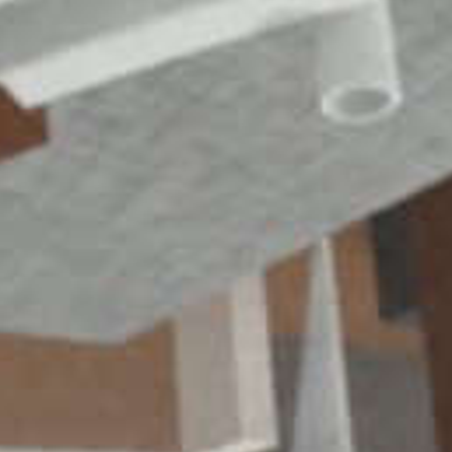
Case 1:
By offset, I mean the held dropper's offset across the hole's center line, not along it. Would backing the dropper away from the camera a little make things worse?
No
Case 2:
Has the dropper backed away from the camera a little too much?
No
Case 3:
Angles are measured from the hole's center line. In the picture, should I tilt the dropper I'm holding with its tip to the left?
Yes
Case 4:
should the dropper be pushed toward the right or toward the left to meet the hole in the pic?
toward the right
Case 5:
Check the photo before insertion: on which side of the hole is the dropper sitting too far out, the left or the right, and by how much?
The left, 9 mm
